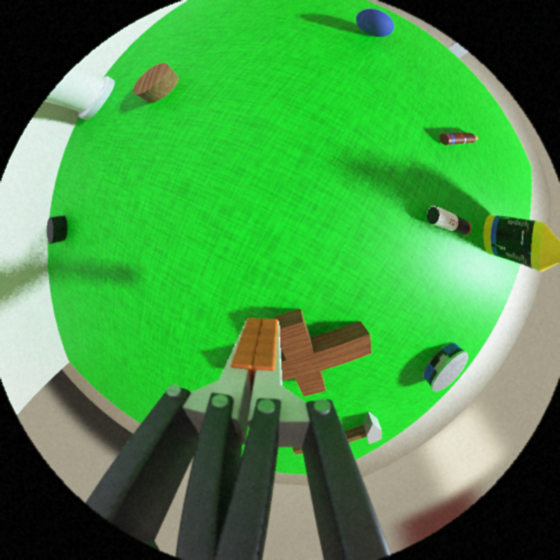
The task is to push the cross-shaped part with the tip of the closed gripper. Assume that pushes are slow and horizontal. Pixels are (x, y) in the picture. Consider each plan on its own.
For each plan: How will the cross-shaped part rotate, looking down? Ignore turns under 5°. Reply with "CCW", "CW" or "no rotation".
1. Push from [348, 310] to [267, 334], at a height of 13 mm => CCW
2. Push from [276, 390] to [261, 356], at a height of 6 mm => CW
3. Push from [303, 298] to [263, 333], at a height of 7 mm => CCW
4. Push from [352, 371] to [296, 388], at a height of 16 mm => CW
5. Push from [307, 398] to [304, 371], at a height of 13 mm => no rotation
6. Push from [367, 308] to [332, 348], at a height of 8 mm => CW
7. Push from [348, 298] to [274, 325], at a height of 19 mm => CCW
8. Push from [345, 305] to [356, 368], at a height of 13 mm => CW
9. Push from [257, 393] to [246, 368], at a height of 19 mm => CW
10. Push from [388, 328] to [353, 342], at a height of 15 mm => no rotation
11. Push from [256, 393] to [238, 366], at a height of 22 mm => CW
